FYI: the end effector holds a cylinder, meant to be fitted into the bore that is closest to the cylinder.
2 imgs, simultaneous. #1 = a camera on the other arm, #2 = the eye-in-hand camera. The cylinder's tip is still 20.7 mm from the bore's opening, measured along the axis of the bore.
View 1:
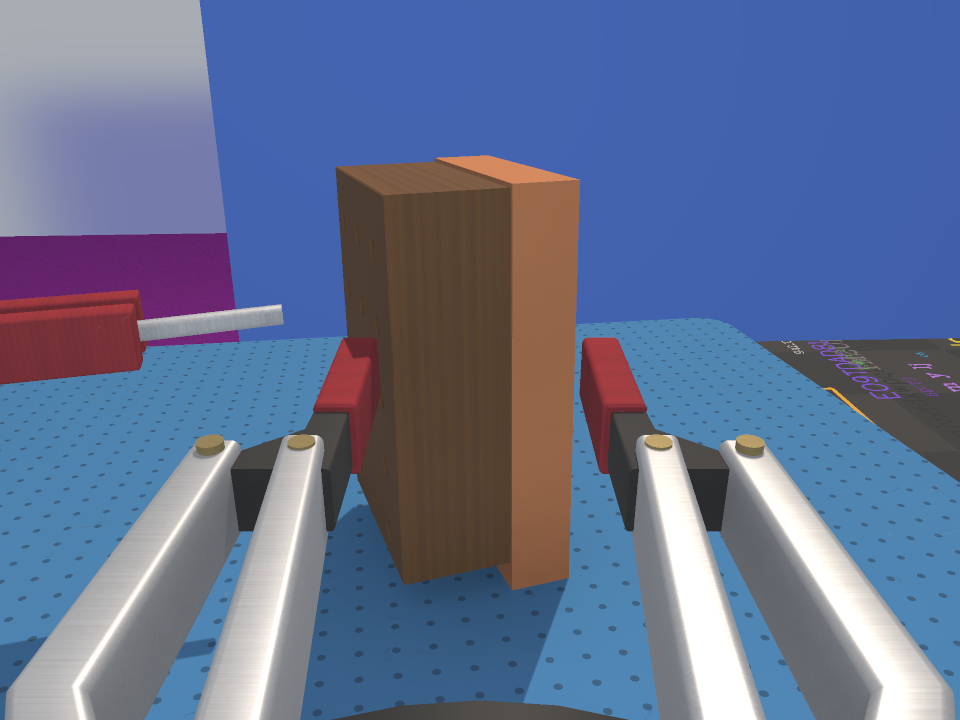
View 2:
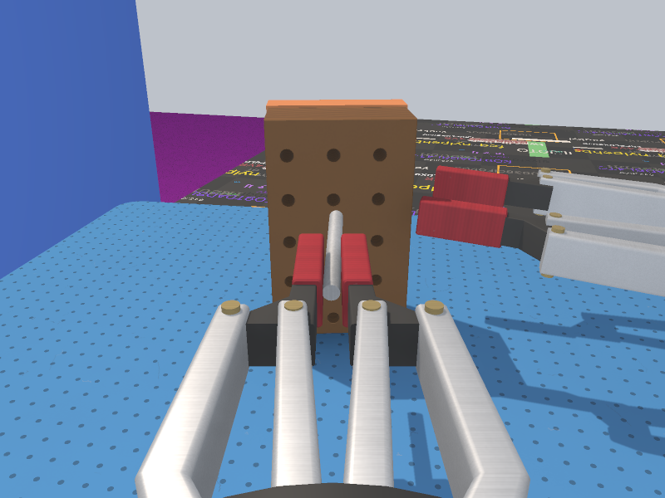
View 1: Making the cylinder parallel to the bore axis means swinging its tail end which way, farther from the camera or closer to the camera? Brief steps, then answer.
If it were straight, the cylinder would be seen about 85° from end-on
It's seen about 90° from end-on
Its tail end leans 90 - 85 = 5° farther from the camera, so its tip points closer to the camera
So: closer

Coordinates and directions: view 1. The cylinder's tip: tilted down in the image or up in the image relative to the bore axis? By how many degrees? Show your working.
Tip at [282, 314]
30 mm back along its center line: [159, 328]
If it were straight, that would be at [158, 326]
The difference has a component of 1.8 px down in the image
At about 4.05 px/mm, that's 1.8 / 4.05 = 0.4 mm
Its tail end leans asin(0.4 / 30) = 1° that way, so its tip points up in the image
So: up, 1°
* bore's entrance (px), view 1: [361, 306]
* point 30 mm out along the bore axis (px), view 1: [245, 318]
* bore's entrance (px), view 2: [333, 200]
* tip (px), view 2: [336, 216]
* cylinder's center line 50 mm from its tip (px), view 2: [332, 277]
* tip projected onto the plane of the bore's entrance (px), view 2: [333, 200]
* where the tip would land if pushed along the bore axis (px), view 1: [362, 306]
